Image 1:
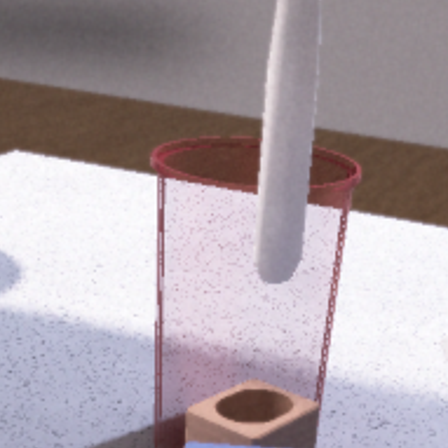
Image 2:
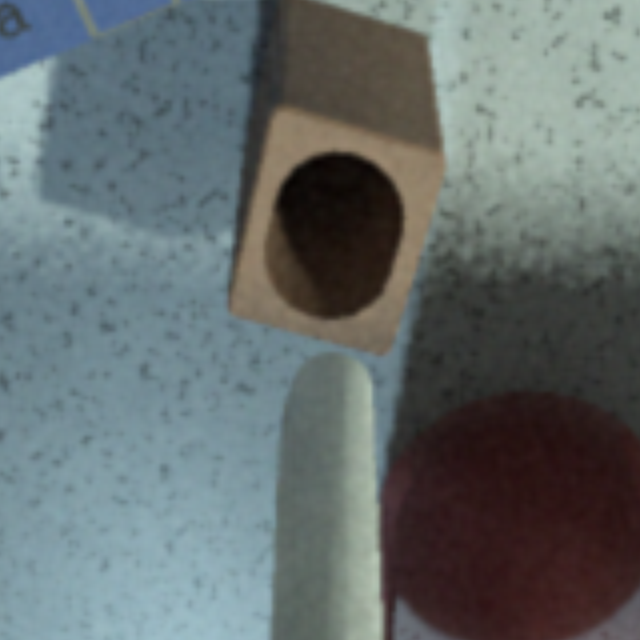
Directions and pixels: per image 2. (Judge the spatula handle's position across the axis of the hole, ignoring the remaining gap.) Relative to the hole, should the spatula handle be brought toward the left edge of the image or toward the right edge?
It should be brought toward the right edge.
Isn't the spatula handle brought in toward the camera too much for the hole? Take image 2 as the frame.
No
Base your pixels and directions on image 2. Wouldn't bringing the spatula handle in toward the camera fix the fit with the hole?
Yes
